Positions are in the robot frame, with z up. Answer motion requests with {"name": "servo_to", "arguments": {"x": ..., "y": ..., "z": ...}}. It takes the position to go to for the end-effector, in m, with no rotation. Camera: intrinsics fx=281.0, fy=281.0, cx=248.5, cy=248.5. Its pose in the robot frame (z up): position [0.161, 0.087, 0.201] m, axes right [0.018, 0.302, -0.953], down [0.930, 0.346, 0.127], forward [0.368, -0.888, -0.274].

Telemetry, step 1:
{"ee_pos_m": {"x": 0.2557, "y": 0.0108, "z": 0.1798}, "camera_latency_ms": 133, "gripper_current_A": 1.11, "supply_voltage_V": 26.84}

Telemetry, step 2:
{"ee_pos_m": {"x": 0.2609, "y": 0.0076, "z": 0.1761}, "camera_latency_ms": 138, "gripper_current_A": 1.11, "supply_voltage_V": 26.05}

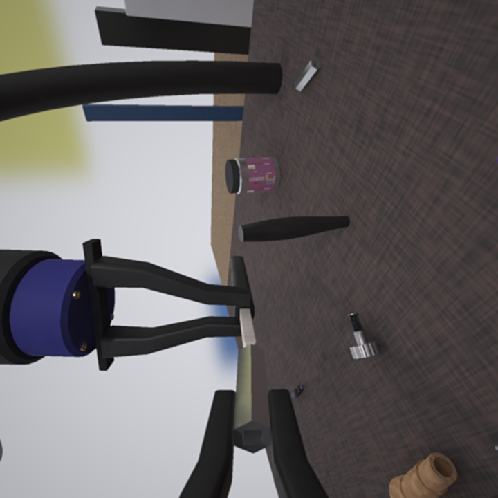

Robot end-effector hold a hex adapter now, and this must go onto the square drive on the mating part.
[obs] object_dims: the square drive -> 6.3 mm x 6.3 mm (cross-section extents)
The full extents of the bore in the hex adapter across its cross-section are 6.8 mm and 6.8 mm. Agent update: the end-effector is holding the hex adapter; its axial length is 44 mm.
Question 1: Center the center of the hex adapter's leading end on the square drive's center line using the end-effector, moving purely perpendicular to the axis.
{"name": "servo_to", "arguments": {"x": 0.2611, "y": 0.0076, "z": 0.1761}}

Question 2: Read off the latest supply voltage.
26.05 V
